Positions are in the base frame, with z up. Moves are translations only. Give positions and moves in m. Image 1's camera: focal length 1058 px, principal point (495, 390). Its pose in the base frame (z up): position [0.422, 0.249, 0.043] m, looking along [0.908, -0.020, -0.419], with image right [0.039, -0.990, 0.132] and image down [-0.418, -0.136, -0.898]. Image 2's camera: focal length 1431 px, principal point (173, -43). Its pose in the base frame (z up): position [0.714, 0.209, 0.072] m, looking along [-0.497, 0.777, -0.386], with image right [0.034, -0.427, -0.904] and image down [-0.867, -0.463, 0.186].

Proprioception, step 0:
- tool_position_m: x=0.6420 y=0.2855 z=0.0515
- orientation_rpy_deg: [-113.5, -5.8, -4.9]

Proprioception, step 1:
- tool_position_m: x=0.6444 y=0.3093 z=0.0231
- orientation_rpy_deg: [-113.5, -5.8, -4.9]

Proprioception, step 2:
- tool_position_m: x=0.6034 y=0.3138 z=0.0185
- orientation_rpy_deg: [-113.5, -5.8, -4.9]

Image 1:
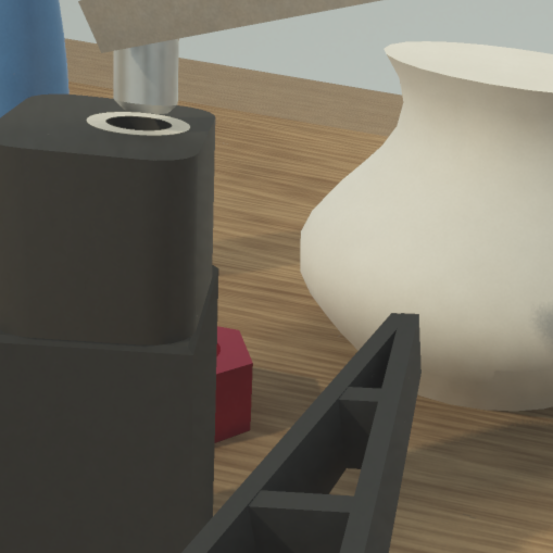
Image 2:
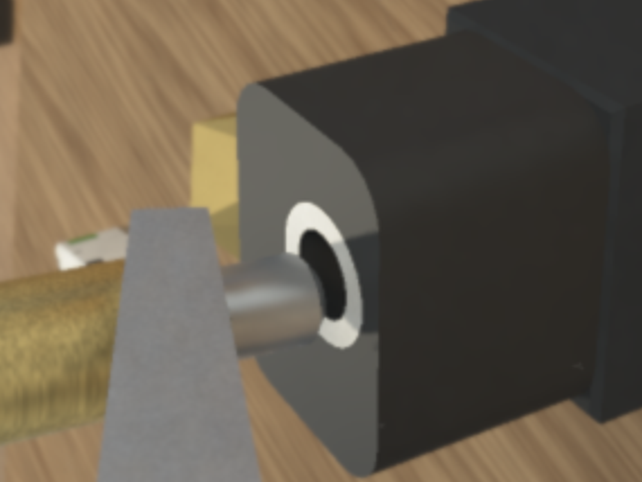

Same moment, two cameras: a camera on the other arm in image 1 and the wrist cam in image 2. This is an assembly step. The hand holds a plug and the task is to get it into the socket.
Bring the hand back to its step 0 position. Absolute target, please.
x=0.6420 y=0.2855 z=0.0515
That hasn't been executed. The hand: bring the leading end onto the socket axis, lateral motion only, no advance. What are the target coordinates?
x=0.6044 y=0.3153 z=0.0185
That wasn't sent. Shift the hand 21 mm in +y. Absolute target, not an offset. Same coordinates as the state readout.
x=0.6034 y=0.3348 z=0.0185
